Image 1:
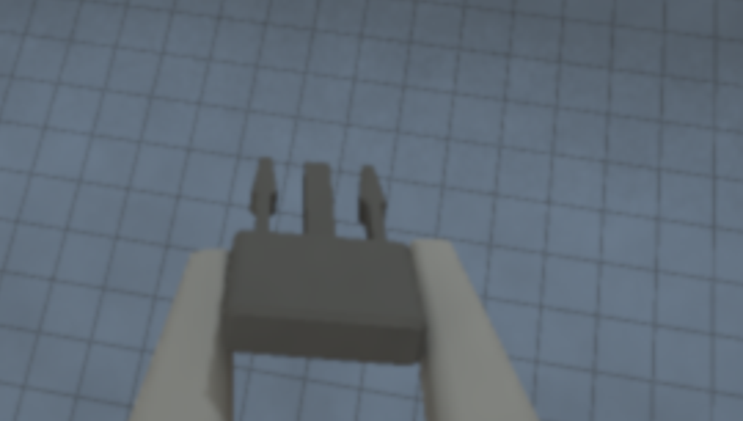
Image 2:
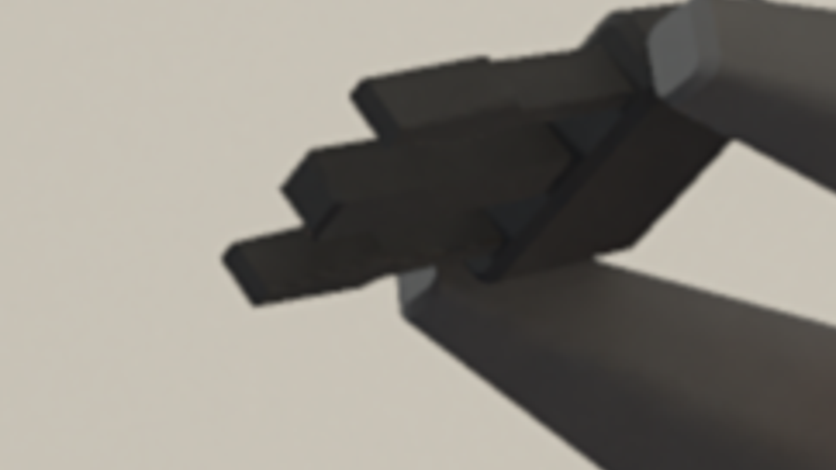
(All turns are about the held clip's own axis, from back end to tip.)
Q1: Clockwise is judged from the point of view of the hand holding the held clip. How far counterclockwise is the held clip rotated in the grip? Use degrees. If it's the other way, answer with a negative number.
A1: -9
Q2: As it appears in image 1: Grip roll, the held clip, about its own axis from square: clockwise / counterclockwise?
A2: Clockwise
